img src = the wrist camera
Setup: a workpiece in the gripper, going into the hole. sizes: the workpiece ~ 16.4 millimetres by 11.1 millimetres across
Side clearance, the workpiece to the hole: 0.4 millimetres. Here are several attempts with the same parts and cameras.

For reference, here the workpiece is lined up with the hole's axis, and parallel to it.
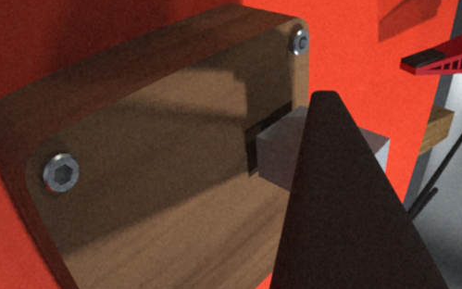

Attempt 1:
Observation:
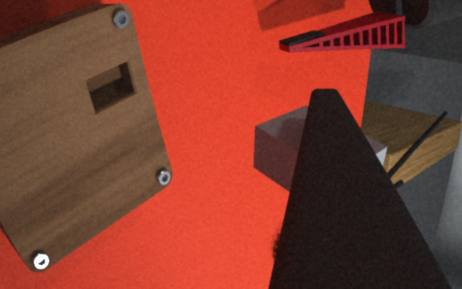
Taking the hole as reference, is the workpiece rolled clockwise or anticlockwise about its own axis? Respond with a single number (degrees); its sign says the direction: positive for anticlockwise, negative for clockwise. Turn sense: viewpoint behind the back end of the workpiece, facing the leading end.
-6

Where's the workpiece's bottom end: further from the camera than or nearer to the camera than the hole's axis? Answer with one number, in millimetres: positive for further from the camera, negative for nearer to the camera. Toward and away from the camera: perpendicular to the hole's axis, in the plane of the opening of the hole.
5.2

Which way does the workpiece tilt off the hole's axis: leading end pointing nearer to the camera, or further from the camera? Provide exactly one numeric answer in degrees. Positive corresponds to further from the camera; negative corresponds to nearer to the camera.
1

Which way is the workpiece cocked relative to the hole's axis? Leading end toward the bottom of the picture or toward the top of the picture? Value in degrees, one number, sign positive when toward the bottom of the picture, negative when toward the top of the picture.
-11

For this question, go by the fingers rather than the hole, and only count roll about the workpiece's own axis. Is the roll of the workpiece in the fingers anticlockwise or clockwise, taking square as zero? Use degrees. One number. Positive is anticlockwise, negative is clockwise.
-6

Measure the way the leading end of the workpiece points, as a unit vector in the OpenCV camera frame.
[-0.71, -0.40, 0.58]

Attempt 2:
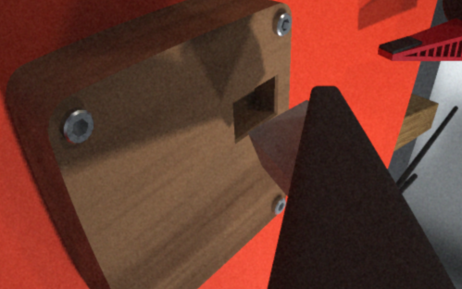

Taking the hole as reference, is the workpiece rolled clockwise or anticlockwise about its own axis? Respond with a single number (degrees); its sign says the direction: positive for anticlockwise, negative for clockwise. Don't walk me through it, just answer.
15

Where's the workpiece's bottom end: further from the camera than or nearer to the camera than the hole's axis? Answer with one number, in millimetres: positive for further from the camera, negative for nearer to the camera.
-3.7

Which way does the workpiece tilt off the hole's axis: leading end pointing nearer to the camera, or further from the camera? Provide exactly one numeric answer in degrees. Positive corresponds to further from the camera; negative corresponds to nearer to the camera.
24

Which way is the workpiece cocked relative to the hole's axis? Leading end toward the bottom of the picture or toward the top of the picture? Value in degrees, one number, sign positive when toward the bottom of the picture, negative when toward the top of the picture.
-13

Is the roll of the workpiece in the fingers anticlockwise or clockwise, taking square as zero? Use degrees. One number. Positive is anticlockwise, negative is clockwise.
15

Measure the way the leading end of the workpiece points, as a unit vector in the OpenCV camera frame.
[-0.48, -0.44, 0.76]

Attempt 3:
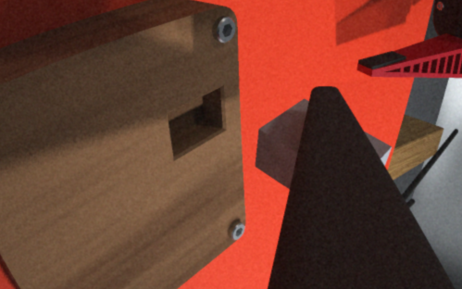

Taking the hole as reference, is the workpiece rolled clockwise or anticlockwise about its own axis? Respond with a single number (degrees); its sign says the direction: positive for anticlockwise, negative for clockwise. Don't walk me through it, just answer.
3

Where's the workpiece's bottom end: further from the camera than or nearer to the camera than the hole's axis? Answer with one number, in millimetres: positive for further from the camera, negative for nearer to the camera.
6.4

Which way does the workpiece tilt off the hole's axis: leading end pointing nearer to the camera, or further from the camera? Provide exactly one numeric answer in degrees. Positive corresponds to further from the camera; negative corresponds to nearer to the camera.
-6

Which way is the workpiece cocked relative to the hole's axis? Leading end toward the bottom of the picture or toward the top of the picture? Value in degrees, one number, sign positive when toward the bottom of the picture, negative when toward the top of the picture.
-8

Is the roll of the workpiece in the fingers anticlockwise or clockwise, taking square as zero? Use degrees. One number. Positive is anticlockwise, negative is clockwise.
0

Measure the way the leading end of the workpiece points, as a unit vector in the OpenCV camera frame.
[-0.79, -0.46, 0.41]

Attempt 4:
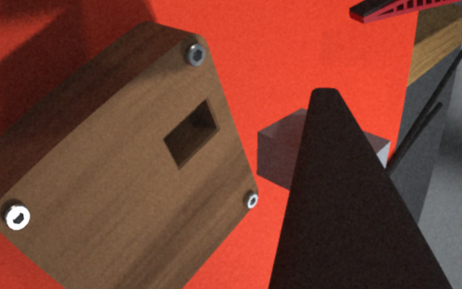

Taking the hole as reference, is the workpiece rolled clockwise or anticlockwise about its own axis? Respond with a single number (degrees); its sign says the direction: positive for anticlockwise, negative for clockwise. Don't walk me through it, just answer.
-21

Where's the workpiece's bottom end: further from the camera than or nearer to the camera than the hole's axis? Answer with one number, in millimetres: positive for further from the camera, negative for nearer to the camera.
-4.0

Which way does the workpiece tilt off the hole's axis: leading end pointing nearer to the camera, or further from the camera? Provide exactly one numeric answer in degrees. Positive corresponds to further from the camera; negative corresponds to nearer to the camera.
0

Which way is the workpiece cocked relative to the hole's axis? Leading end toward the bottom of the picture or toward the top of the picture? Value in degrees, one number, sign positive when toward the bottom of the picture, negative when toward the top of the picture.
0

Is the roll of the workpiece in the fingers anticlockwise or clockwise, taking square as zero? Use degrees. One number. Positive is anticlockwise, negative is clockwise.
-6

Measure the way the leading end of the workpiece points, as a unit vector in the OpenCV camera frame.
[-0.81, -0.32, 0.50]

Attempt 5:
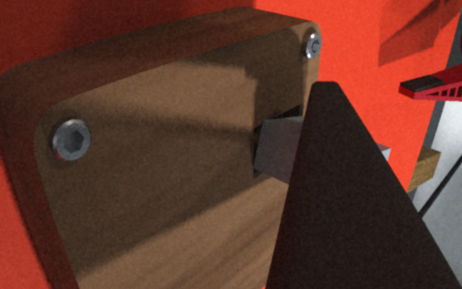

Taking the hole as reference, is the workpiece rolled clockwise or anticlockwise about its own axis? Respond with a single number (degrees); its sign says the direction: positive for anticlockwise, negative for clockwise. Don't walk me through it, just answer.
-17

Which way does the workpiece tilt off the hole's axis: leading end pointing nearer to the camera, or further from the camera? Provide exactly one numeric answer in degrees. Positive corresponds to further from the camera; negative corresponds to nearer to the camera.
0

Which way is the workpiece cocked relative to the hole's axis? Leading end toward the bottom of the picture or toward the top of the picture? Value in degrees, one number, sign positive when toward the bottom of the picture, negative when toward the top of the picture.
1

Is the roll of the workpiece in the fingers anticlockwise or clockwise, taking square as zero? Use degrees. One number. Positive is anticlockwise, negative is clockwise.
-23

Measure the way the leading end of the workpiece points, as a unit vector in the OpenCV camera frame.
[-0.81, -0.31, 0.50]
